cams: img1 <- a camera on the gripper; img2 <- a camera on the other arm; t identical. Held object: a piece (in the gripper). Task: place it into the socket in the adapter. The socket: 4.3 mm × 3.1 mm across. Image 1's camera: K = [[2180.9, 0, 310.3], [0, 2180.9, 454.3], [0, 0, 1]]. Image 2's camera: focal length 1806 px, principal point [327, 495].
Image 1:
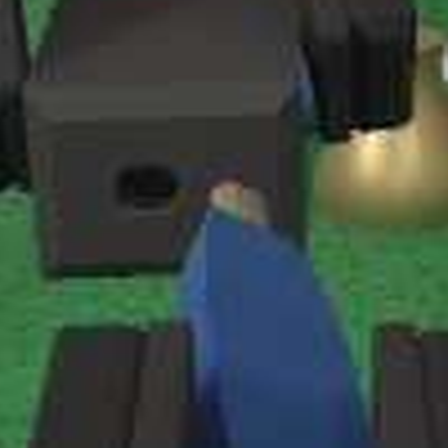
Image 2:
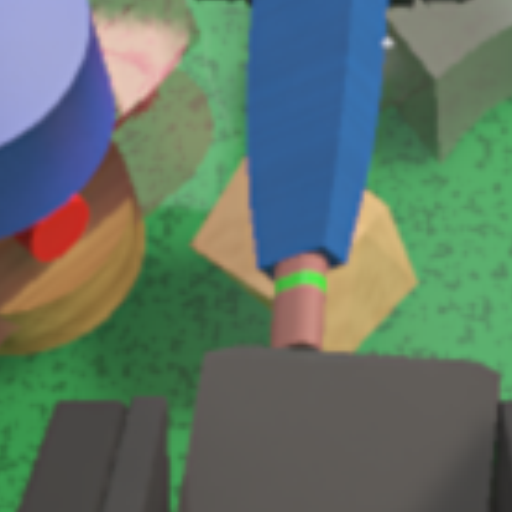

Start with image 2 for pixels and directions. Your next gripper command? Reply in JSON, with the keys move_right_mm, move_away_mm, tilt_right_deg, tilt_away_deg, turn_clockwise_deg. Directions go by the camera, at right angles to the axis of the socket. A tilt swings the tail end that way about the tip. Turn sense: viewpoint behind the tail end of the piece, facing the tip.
{"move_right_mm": 6.0, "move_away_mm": -1.2, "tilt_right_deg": 4, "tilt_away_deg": -1, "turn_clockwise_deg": -29}
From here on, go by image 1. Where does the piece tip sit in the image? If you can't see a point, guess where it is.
[237, 203]
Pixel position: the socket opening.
[147, 189]
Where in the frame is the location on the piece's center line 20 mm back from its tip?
[256, 320]
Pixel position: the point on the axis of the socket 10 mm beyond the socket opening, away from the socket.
[137, 242]
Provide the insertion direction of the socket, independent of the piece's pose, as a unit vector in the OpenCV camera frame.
[-0.01, -0.45, 0.89]
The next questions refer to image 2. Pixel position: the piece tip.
[295, 354]
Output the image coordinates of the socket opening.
[381, 392]
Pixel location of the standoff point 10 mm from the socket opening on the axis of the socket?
[398, 265]
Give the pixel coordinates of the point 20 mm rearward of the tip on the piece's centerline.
[311, 113]
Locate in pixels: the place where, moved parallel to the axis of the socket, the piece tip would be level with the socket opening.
[290, 388]
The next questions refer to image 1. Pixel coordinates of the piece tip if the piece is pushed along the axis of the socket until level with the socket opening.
[238, 189]
